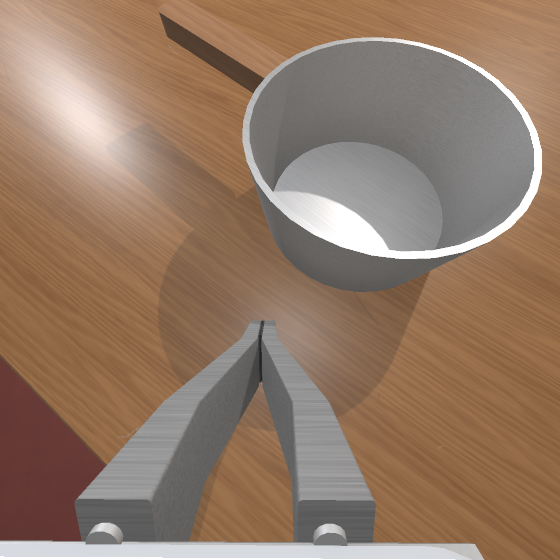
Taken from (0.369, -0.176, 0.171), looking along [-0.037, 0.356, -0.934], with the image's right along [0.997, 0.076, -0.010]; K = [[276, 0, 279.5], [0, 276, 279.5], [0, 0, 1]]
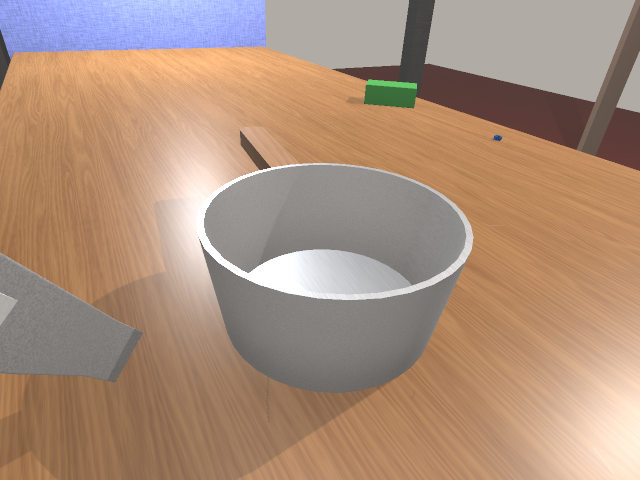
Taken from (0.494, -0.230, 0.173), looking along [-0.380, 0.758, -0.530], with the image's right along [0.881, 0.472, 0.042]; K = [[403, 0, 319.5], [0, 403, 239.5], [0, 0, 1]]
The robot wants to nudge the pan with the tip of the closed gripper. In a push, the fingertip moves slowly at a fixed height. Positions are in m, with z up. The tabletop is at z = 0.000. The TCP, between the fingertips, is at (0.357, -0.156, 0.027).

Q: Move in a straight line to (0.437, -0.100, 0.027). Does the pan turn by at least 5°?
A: Yes.

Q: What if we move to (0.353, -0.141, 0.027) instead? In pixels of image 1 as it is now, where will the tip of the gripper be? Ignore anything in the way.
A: (258, 313)
